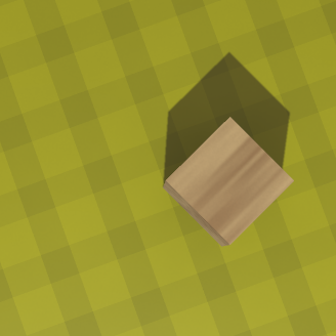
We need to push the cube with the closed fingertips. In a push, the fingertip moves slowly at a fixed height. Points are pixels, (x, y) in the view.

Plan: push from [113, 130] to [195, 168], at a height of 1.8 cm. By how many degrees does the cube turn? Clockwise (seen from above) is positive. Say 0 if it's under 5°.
0
